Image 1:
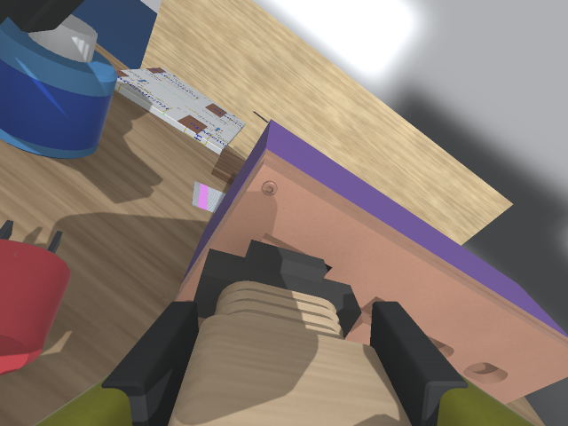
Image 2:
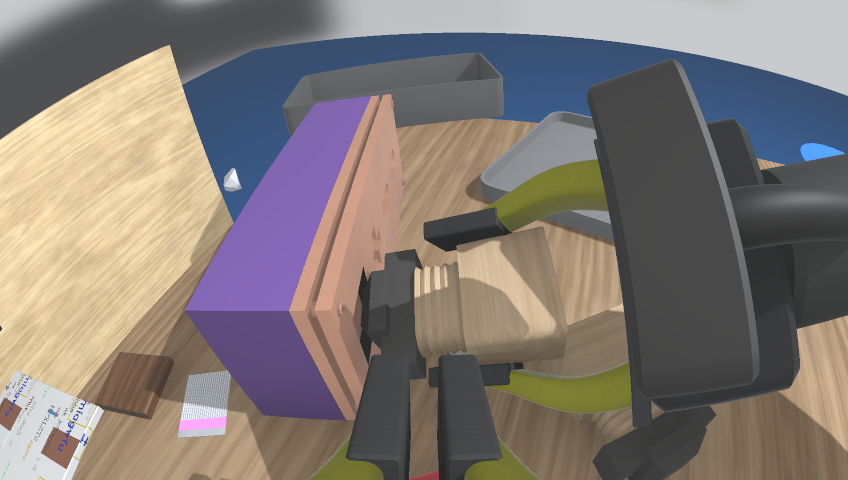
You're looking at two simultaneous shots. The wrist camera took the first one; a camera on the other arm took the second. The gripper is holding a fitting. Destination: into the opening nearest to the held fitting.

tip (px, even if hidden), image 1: (275, 270)
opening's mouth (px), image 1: (278, 275)
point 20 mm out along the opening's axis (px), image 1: (277, 319)
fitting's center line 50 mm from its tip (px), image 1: (284, 418)
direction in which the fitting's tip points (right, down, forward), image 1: [-0.07, -0.45, 0.89]
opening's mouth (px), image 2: (365, 316)
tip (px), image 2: (368, 317)
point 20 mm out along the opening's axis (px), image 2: (414, 314)
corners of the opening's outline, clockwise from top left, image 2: (363, 265), (375, 312), (368, 365), (352, 320)
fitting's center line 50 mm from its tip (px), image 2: (495, 301)
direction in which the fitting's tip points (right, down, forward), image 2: [-0.97, 0.16, 0.16]
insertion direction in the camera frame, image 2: [-0.99, 0.06, 0.08]
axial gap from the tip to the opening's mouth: 2.2 mm
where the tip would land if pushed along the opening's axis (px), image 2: (362, 317)
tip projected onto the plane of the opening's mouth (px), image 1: (275, 266)
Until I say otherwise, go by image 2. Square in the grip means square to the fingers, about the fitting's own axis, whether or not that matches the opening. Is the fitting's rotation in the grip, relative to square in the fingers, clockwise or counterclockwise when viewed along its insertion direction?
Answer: Clockwise
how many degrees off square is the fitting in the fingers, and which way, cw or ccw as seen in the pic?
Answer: 20° cw
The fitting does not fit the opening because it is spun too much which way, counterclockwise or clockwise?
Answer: counterclockwise
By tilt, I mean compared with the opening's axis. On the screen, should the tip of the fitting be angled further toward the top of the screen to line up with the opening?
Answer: Yes
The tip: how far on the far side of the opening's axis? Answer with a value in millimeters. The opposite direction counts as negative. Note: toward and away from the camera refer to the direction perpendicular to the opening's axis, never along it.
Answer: -5.1
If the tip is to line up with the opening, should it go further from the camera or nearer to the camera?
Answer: further
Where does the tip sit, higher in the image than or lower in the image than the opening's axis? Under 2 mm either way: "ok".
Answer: ok
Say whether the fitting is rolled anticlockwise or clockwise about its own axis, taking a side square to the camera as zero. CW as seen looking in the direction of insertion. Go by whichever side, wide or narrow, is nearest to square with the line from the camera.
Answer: clockwise
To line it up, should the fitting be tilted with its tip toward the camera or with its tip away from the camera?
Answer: Tilt it 5° with its tip toward the camera.
